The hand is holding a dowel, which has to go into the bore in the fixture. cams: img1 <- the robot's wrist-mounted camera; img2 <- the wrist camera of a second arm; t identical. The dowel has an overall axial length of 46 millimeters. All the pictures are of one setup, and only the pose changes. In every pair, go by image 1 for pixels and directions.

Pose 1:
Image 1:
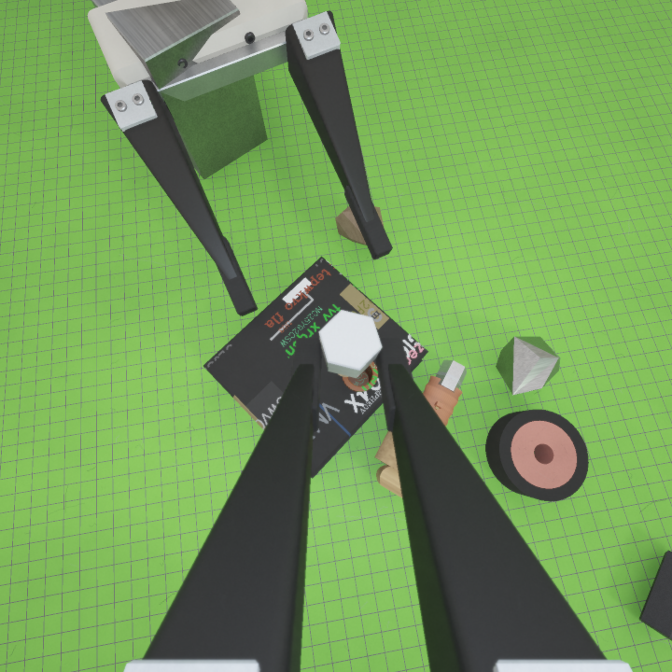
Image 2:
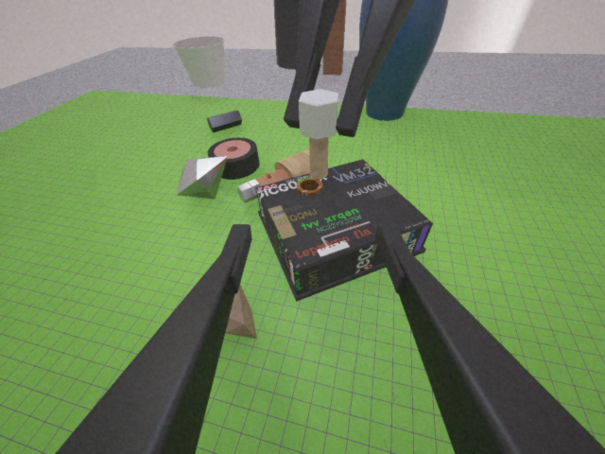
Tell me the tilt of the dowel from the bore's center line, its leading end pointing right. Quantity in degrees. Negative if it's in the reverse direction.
0.0

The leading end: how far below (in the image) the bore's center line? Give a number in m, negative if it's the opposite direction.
-0.002

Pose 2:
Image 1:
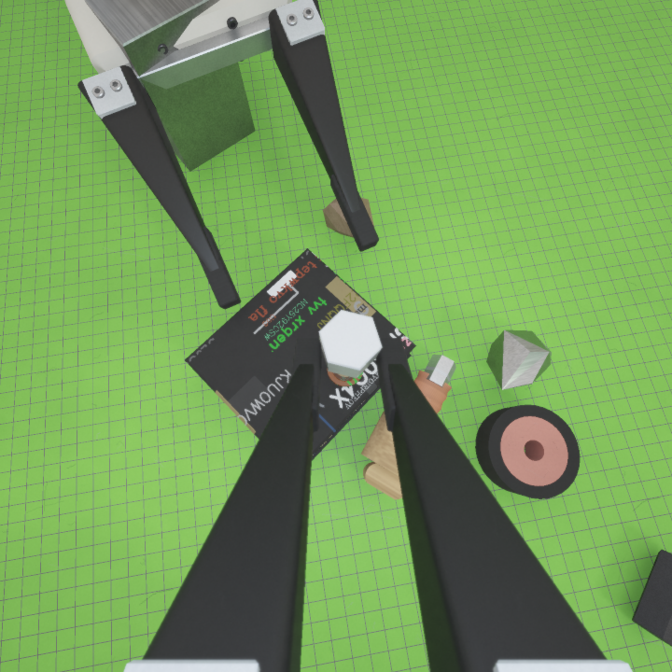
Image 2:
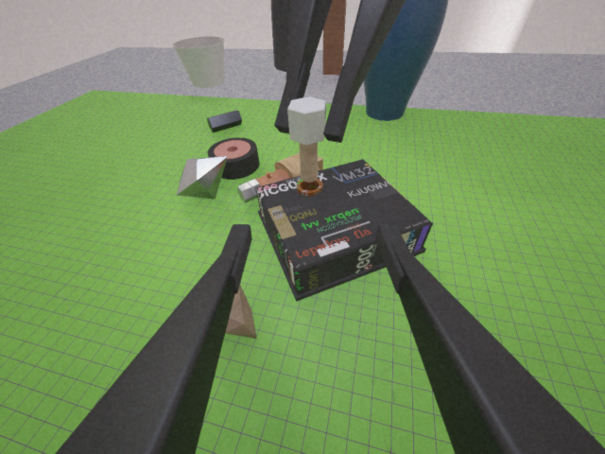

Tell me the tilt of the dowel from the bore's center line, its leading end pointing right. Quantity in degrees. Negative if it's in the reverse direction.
0.0

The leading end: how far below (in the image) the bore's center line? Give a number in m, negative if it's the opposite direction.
0.000

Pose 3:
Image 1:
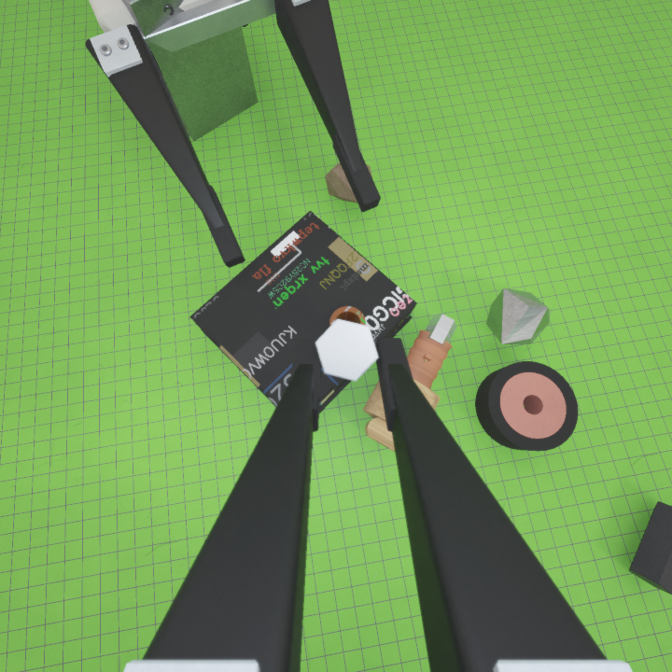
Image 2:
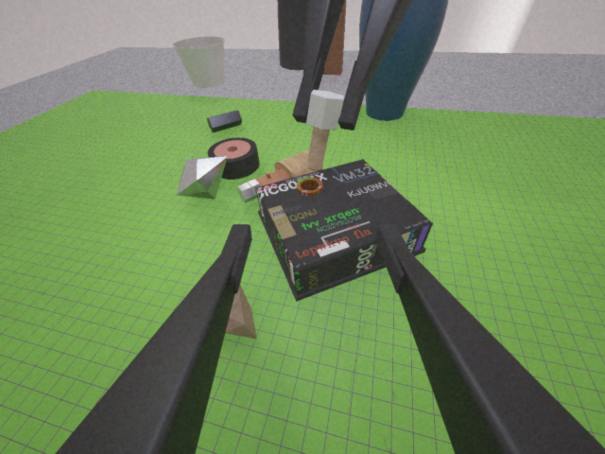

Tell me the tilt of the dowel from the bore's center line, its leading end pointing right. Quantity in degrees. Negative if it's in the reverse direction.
+3.9

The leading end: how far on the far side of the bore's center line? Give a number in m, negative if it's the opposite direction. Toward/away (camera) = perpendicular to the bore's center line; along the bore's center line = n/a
-0.013

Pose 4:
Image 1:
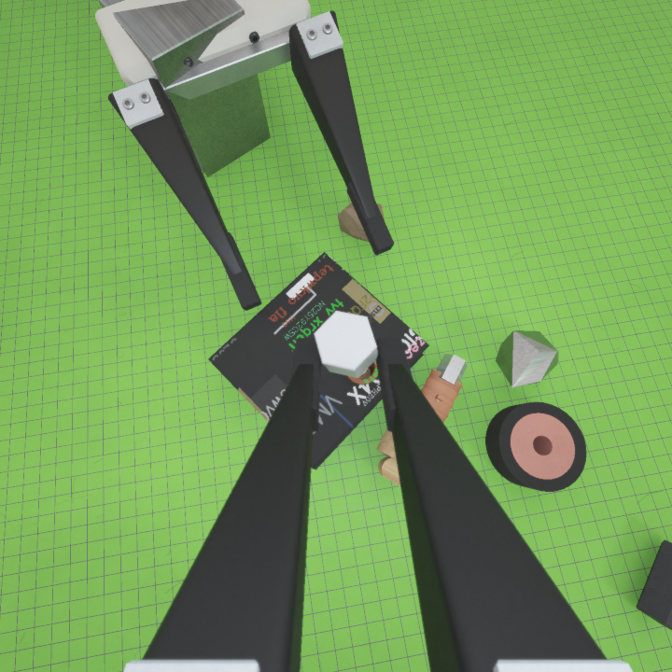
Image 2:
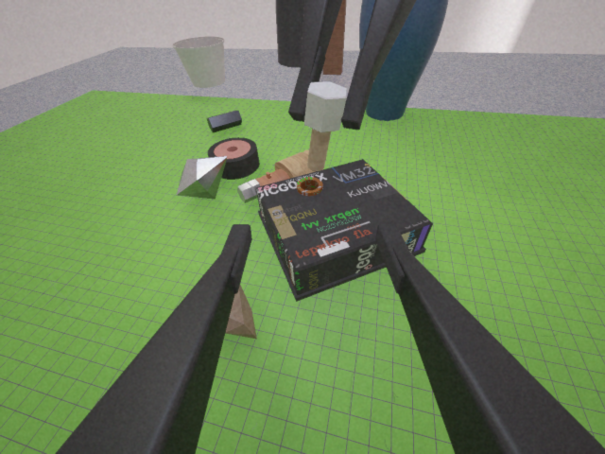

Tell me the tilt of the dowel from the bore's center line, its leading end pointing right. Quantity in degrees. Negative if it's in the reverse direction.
+8.4

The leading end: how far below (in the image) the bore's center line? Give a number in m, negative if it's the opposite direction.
+0.002

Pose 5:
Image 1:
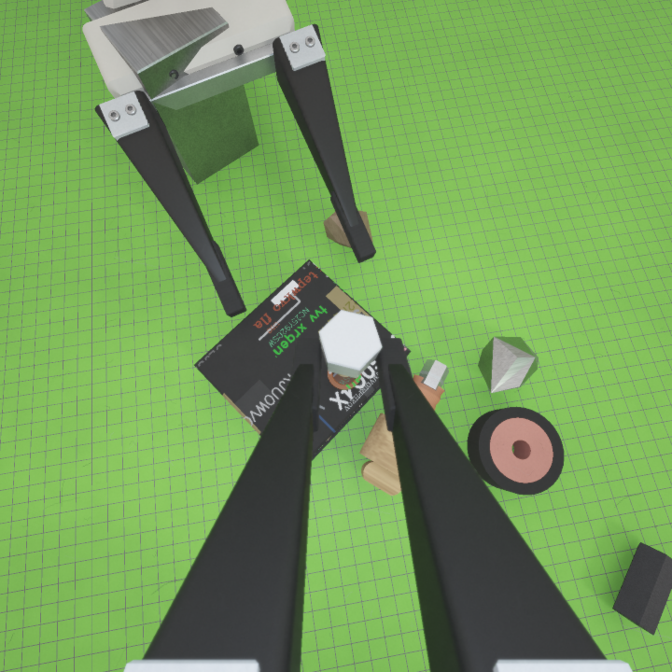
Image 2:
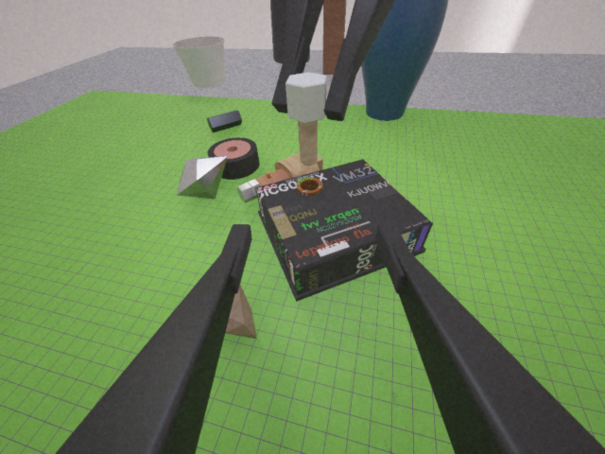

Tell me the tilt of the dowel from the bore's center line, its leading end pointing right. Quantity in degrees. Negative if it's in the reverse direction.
0.0

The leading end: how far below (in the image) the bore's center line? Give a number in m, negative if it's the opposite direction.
0.000

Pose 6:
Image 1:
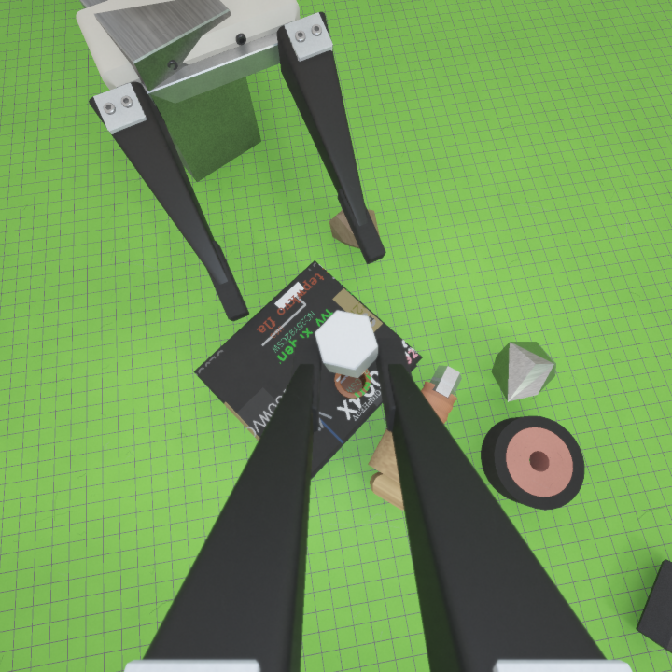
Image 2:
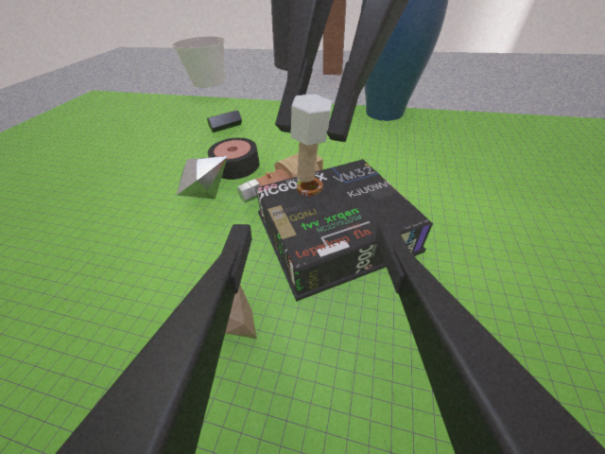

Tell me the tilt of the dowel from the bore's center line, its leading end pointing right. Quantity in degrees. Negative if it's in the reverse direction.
+6.9

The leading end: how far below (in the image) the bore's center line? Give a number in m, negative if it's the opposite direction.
-0.005
